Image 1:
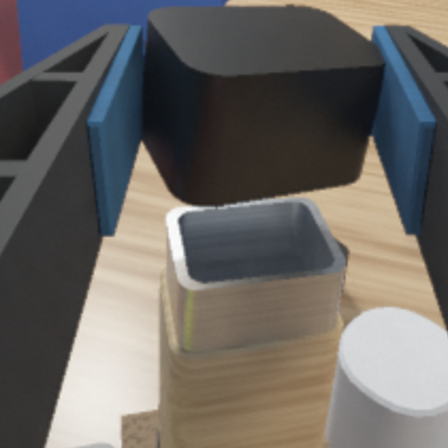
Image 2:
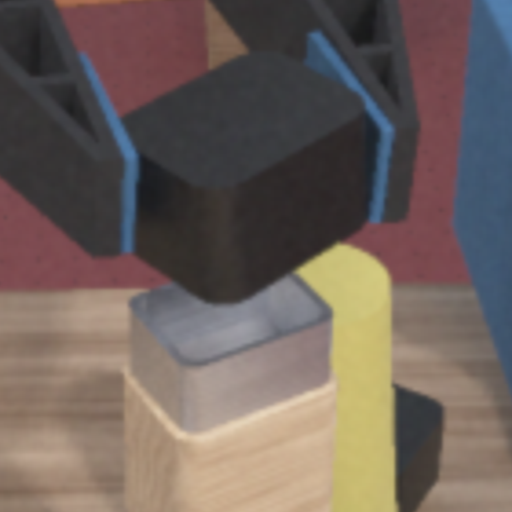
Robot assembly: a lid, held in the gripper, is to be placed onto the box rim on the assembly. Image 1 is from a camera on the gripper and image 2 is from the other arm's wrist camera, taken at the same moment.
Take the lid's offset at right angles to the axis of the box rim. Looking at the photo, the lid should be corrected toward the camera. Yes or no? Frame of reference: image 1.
Yes

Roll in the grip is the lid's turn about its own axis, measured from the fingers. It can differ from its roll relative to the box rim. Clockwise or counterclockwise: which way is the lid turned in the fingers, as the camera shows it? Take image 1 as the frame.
counterclockwise

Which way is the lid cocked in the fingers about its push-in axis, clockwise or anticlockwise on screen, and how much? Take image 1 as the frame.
anticlockwise, 24°

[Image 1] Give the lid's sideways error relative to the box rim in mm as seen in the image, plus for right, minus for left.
-2.0 mm

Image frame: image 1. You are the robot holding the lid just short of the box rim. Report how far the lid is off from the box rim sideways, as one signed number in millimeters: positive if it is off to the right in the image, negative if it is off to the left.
-2.0 mm

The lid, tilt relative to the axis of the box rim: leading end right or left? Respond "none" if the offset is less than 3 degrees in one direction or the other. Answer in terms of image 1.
left

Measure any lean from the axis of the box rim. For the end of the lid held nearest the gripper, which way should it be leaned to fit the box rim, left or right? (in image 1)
left

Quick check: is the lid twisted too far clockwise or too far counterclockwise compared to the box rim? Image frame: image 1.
counterclockwise

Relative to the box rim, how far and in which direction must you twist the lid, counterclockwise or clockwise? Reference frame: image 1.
Twist it 11° clockwise.
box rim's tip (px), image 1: x=253, y=238
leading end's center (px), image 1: x=249, y=152
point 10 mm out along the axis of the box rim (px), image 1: x=257, y=192
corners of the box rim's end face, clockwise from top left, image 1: x=164, y=208, x=311, y=195, x=351, y=271, x=180, y=292
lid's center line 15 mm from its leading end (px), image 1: x=261, y=74
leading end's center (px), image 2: x=246, y=230
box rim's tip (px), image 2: x=230, y=307
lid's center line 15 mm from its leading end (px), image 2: x=241, y=153
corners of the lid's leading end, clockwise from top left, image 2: x=111, y=241, x=268, y=153, x=382, y=219, x=222, y=317
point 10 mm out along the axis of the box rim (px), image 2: x=231, y=258
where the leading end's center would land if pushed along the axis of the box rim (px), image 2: x=245, y=313
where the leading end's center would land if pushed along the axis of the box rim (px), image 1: x=243, y=230
